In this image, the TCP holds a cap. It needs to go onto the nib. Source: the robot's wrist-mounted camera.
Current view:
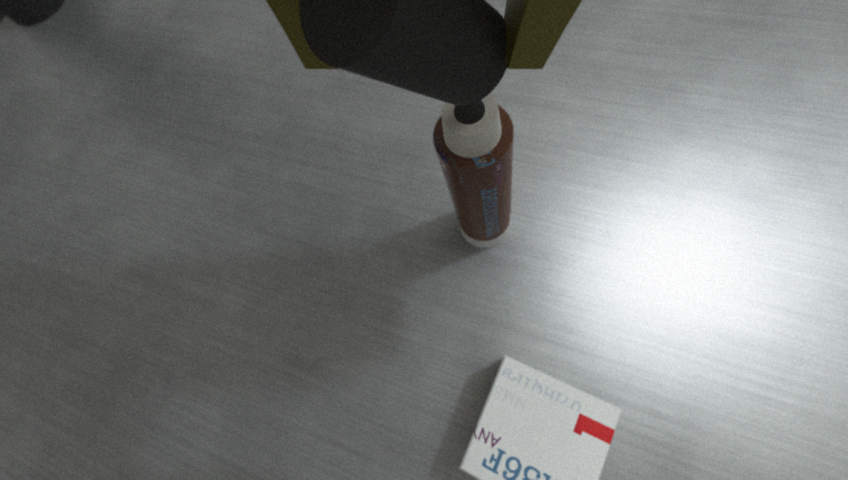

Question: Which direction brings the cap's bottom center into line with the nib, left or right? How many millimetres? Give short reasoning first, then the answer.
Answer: Bottom at (466, 56), nib at (467, 94)
Gap along the axis ≈ 14.3 mm
Pushed straight on, it lands at (472, 100)
Its miss has a component of 4.4 px right
Scale that way ≈ 4.3 px/mm
Offset = 4.4 / 4.3 = 1.0 mm
Answer: left, 1.0 mm
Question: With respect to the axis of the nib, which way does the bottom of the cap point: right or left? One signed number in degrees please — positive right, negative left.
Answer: 26
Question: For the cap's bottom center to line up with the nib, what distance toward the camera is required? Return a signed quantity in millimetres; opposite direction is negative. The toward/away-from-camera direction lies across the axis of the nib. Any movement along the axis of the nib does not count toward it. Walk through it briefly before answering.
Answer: Bottom at (466, 56), nib at (467, 94)
Gap along the axis ≈ 14.3 mm
Pushed straight on, it lands at (472, 100)
Its miss has a component of 6.7 px toward the camera
Scale that way ≈ 3.57 px/mm
Offset = 6.7 / 3.57 = 1.9 mm
Answer: -1.9
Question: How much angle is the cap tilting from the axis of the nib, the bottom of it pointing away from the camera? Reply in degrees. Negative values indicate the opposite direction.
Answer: 21
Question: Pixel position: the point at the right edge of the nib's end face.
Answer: (477, 92)
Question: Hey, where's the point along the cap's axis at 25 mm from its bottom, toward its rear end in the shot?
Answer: (386, 13)
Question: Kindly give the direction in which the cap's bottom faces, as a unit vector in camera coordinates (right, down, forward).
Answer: [0.57, -0.11, 0.81]
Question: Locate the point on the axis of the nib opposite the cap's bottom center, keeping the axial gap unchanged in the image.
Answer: (460, 49)
